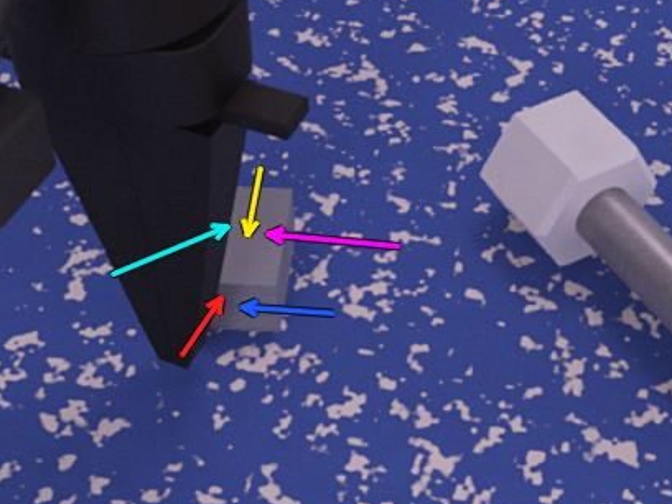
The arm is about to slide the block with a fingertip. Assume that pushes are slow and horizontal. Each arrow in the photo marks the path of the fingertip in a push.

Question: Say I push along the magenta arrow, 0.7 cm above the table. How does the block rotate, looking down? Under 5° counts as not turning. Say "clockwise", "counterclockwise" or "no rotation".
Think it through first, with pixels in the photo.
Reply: The push goes from (398, 246) to (268, 234).
In the photo, it goes mostly left.
The center of mass is at (241, 256). Projected to the push's height, it's at (242, 267).
The push's line passes above the center of mass.
Pushing left, above the center of mass, turns it counterclockwise.
Answer: counterclockwise
